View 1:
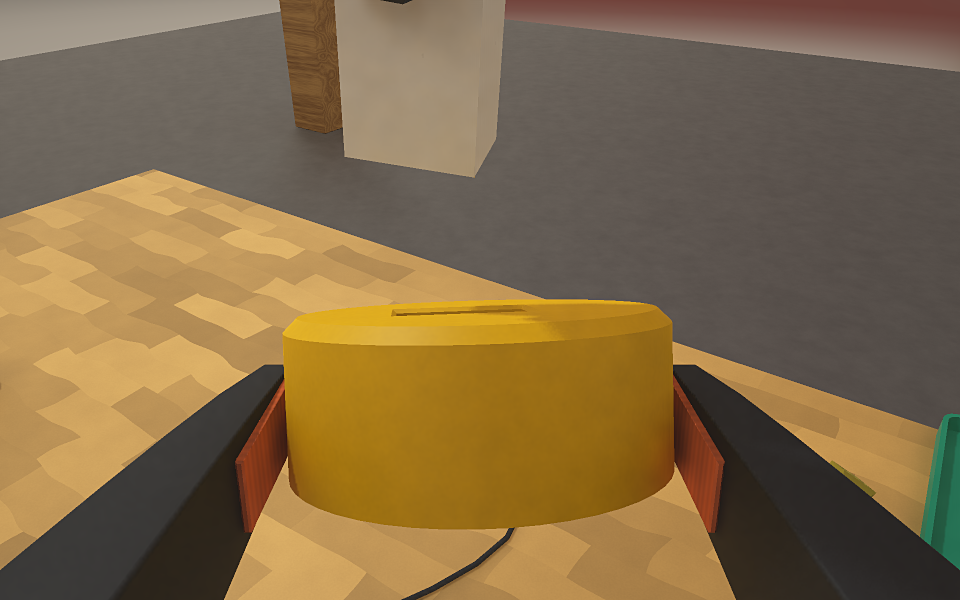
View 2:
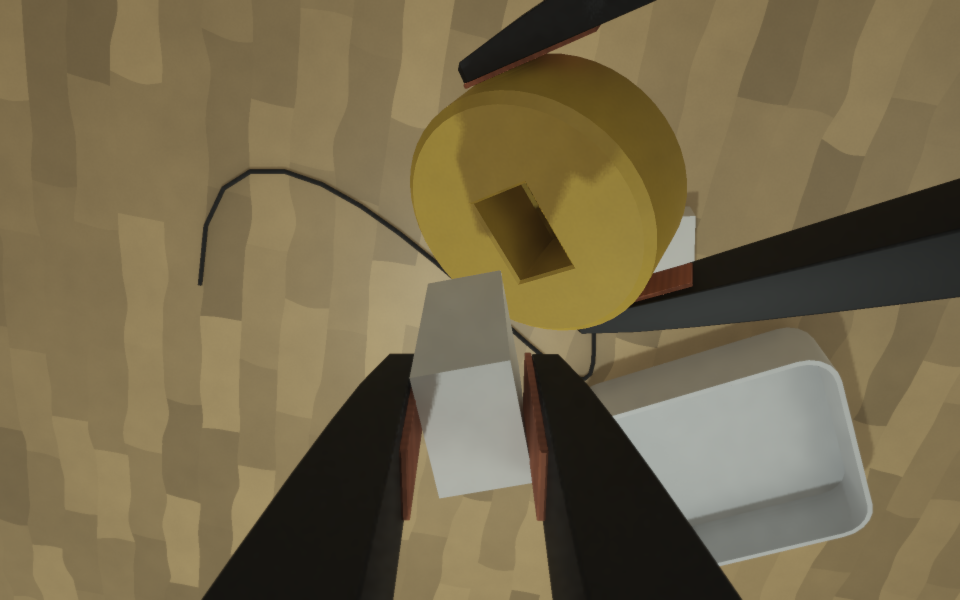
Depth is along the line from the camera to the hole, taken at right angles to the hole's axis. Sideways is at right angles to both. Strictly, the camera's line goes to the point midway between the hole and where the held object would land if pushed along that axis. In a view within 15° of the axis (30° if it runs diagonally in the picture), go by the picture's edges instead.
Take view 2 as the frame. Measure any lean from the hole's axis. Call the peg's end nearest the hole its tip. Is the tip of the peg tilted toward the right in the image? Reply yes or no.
no
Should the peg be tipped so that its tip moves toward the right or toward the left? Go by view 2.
Its tip should move toward the right.
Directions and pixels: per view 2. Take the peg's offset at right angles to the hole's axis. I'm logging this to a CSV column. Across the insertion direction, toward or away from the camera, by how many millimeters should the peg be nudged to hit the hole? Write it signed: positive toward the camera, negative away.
4
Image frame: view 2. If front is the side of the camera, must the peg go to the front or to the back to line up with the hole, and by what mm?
To the front, 4 mm.
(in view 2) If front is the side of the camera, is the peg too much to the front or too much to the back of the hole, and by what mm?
Too much to the back, 4 mm.
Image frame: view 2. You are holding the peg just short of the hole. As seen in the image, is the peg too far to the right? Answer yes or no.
Yes
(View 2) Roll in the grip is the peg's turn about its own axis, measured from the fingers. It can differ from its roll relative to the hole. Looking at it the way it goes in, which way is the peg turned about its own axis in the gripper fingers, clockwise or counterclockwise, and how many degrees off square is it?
11.2° counterclockwise
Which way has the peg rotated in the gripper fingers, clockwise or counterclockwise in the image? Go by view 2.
Counterclockwise
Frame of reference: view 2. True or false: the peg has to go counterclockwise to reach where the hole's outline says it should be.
True.
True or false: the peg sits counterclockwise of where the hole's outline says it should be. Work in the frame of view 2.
False.
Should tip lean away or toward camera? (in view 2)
toward
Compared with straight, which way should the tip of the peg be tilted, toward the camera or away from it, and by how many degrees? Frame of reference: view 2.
Toward the camera, 31.6°
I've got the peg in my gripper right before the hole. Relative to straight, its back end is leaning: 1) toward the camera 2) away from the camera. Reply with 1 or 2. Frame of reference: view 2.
1
